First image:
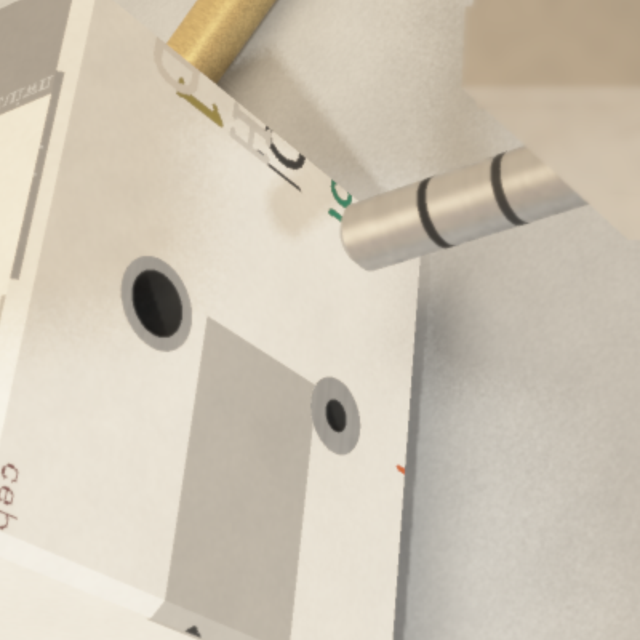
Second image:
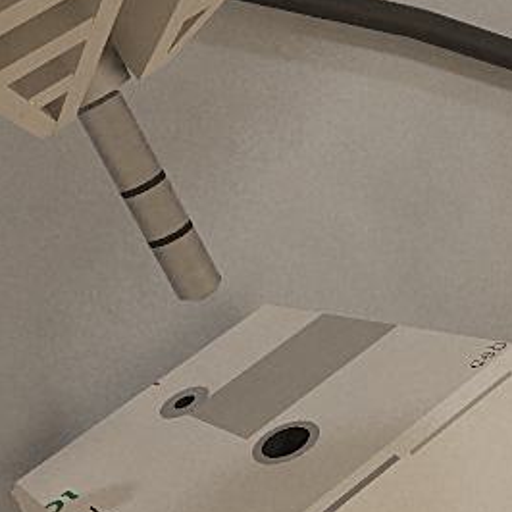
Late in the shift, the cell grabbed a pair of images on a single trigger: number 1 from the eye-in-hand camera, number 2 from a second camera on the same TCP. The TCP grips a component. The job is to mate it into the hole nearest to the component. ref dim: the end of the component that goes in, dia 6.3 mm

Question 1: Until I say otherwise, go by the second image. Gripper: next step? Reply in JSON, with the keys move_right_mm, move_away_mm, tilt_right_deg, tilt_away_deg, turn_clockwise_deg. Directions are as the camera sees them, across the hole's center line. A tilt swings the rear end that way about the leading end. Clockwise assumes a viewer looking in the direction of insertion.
{"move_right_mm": 0.1, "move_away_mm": 0.0, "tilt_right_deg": 0, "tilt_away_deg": 0, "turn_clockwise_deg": 0}
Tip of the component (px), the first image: [354, 239]
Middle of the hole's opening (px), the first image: [157, 303]
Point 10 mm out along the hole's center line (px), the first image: [236, 278]
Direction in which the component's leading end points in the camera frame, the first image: [-0.87, 0.23, 0.44]
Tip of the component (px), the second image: [202, 293]
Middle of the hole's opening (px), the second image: [285, 442]
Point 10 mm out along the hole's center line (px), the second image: [251, 380]
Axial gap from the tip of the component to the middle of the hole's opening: 23.8 mm
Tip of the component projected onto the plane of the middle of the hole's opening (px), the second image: [284, 442]
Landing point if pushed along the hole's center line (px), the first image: [157, 303]
